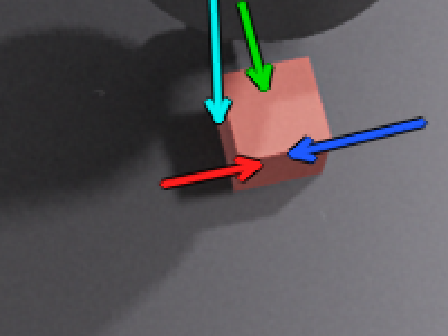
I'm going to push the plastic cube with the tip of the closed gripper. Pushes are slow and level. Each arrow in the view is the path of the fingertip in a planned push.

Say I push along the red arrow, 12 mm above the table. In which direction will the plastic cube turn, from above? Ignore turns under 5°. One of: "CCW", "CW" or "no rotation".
CCW
